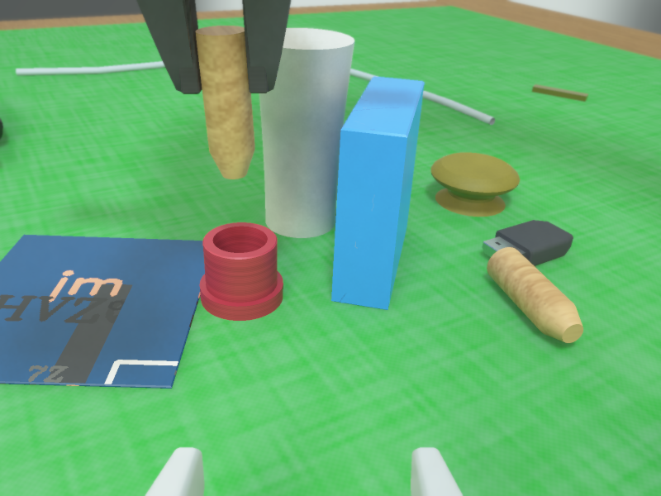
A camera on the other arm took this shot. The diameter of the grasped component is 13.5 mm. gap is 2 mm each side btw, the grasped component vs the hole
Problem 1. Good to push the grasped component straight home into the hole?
No. Tilt the grasped component's rear end 3 degrees right, pivoting on its tip. Then push it straight in.
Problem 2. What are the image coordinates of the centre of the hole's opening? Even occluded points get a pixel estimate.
(240, 239)
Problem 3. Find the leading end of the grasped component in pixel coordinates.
(234, 174)
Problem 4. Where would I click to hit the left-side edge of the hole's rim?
(212, 240)
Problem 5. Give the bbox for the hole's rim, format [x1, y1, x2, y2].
[212, 226, 267, 252]
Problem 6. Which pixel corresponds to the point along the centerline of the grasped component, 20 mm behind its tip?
(228, 109)
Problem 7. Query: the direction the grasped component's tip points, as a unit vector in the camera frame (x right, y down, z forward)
[0.01, 0.86, 0.50]
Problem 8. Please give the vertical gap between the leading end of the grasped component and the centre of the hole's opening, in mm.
23.1
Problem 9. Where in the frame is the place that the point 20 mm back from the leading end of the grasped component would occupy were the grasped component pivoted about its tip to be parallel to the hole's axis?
(232, 109)
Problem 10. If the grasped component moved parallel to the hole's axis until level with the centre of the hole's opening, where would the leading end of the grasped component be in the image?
(237, 240)
